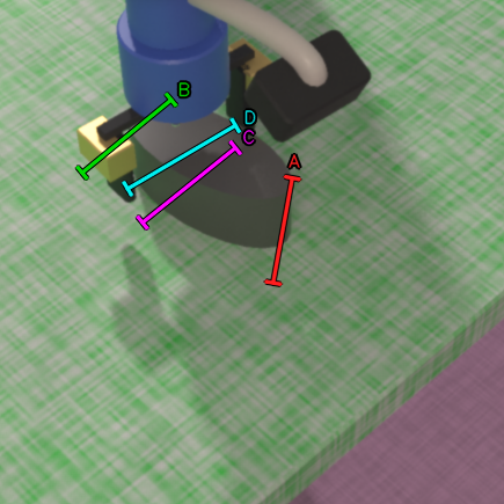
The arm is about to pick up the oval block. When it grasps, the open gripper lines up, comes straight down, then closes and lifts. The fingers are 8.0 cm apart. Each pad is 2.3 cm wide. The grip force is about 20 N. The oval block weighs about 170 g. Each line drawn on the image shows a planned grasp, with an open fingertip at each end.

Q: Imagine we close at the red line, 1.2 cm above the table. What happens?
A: It slips out as the fingers close.
